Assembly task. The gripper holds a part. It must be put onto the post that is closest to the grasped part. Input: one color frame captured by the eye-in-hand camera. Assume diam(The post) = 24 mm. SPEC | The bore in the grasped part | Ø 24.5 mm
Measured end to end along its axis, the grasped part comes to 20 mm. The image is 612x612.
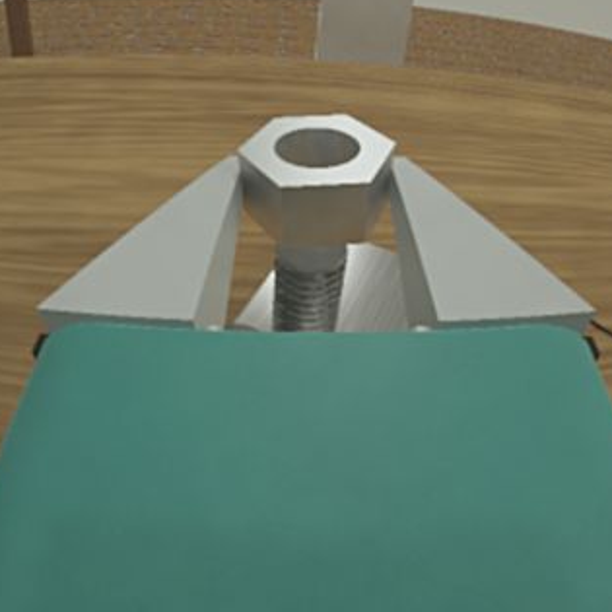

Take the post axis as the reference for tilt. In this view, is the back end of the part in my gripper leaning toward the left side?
Yes

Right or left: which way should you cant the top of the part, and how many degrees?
Right, 5 degrees

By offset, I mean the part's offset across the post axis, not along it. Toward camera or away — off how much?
2.6 mm away from the camera.
